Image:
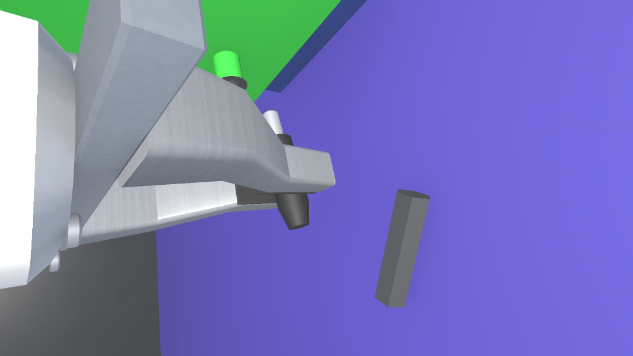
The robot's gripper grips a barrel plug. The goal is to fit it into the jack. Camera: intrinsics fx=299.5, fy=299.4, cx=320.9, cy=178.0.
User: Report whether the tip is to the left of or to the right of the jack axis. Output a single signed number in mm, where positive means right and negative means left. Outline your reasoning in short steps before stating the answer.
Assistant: Tip at [269, 113], jack at [231, 86]
Gap along the axis ≈ 8.6 mm
Pushed straight in, it lands at [265, 91]
Its miss has a component of 32.5 px right
Scale that way ≈ 2.98 px/mm
Offset = 32.5 / 2.98 = 10.9 mm
Answer: 10.9
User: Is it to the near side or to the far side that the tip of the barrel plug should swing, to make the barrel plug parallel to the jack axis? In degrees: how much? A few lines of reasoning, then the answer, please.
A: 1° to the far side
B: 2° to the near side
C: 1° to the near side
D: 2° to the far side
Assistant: If it were straight, the barrel plug would be seen about 61° from end-on
It's seen about 59° from end-on
Its tail end leans 61 - 59 = 2° to the near side, so its tip points to the far side
Answer: B
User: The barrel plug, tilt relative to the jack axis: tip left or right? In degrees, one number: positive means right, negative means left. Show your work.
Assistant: Tip at [269, 113]
30 mm back along its center line: [290, 193]
If it were straight, that would be at [286, 195]
The difference has a component of 3.8 px right
At about 3.14 px/mm, that's 3.8 / 3.14 = 1.2 mm
Its tail end leans asin(1.2 / 30) = 2° that way, so its tip points left
Answer: -2
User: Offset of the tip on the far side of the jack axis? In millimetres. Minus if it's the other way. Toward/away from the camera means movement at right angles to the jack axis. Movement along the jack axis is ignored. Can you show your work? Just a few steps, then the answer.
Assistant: Tip at [269, 113], jack at [231, 86]
Gap along the axis ≈ 8.6 mm
Pushed straight in, it lands at [265, 91]
Its miss has a component of 10.0 px to the far side
Scale that way ≈ 1.7 px/mm
Offset = 10.0 / 1.7 = 5.9 mm
Answer: 5.9
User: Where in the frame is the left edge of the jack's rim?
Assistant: [221, 87]
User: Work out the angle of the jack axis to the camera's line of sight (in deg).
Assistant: 56°
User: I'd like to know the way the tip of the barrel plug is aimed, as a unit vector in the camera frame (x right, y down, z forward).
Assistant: [-0.27, -0.92, 0.28]
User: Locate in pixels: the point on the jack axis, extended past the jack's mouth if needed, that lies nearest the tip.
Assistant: [235, 109]
